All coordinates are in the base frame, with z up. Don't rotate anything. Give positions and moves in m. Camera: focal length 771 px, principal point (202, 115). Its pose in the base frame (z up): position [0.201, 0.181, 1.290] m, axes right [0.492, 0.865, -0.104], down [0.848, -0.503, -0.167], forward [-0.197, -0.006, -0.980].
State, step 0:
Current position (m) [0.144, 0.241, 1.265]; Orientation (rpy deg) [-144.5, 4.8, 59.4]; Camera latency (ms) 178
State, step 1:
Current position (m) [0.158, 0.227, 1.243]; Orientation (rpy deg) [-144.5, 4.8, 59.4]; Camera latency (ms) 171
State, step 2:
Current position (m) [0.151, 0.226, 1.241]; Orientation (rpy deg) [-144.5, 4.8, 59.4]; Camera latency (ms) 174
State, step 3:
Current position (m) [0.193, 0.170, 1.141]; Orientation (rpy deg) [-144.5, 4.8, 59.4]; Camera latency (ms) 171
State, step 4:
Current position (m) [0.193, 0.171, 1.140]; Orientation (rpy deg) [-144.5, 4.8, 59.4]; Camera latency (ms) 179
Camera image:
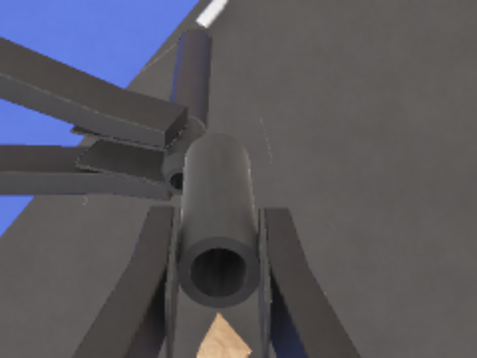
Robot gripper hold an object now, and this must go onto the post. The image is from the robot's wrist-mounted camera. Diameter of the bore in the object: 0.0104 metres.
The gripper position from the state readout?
[0.193, 0.171, 1.140]
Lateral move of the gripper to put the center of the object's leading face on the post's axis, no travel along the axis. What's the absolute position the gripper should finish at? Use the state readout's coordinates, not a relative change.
[0.193, 0.161, 1.137]
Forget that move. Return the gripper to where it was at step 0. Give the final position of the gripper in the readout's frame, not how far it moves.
[0.144, 0.241, 1.265]
